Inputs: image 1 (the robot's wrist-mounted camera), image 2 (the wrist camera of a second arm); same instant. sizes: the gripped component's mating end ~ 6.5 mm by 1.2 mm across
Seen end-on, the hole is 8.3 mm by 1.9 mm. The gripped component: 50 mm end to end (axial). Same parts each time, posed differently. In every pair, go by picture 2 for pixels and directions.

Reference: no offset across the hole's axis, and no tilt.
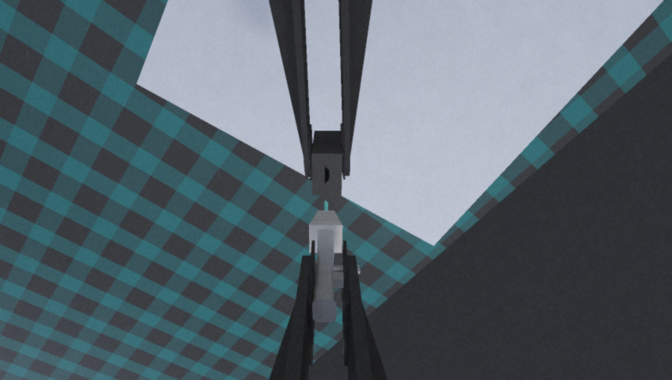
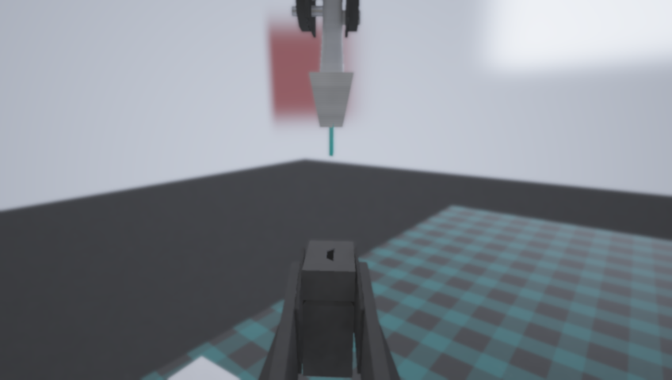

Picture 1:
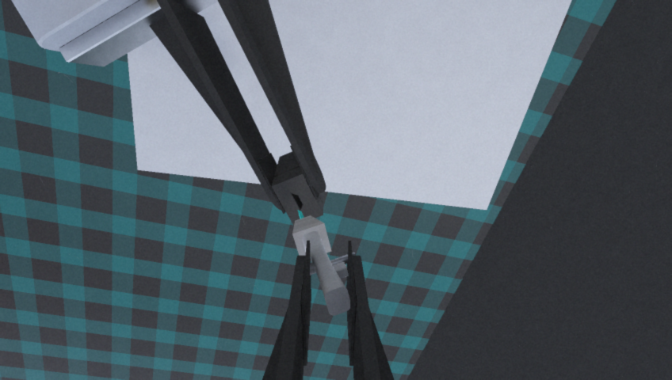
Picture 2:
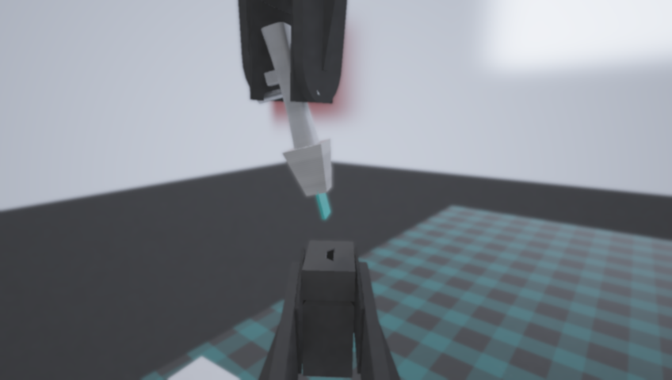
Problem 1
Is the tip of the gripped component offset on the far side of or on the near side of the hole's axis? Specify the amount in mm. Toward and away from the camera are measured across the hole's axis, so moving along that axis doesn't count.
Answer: far side, 1 mm
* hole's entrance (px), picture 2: (330, 254)
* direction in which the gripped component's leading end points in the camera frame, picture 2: [0.24, 0.95, 0.21]

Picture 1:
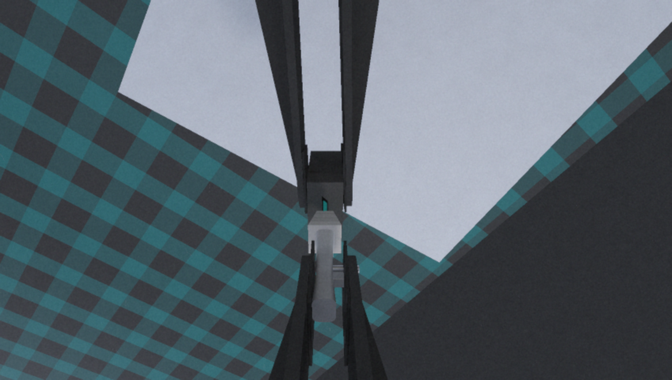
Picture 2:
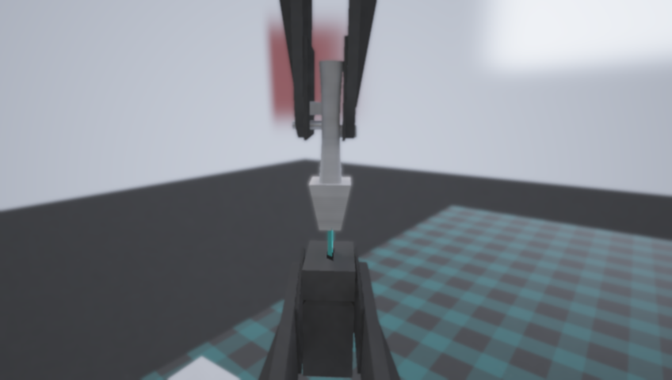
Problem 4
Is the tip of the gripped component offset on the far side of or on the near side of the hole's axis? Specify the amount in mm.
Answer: 0 mm
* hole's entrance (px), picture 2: (330, 254)
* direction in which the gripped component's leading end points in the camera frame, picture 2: [-0.01, 0.97, 0.22]

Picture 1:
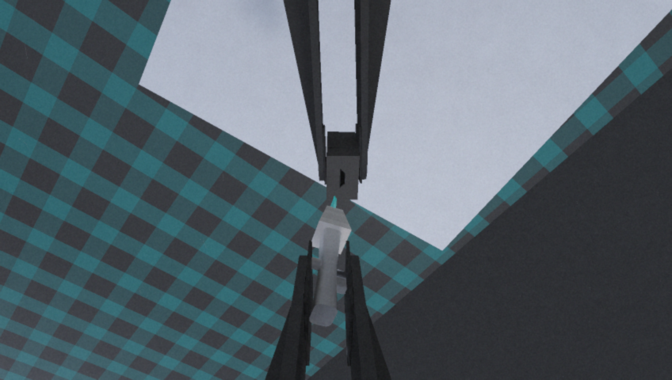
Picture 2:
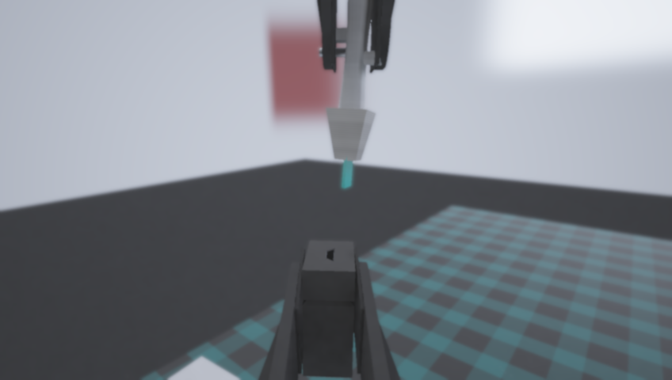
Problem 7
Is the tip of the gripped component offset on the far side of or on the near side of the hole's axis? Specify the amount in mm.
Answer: far side, 1 mm
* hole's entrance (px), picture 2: (330, 254)
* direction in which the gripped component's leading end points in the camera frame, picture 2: [-0.07, 0.99, 0.14]

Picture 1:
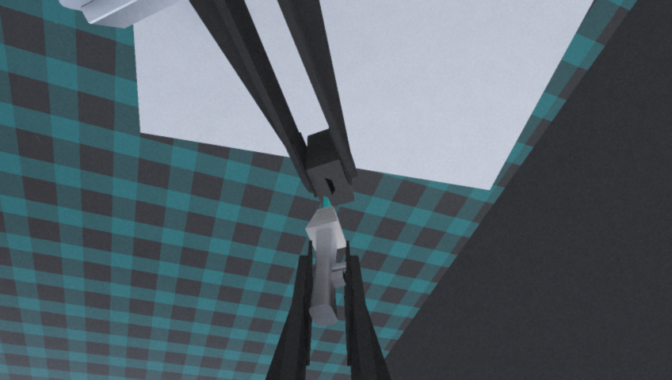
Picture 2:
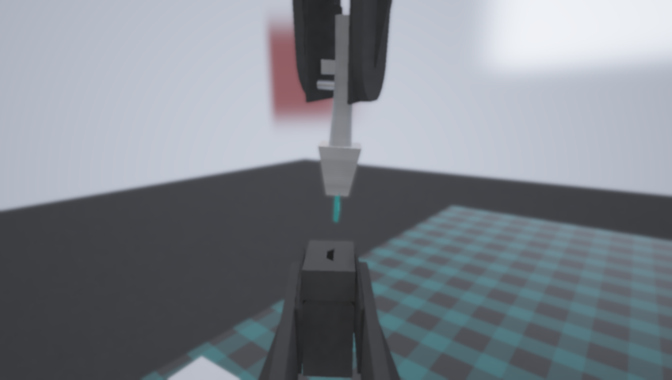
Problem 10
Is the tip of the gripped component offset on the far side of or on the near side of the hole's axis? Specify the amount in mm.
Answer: 0 mm
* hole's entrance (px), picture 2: (330, 254)
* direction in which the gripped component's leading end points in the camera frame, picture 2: [-0.05, 0.96, 0.26]
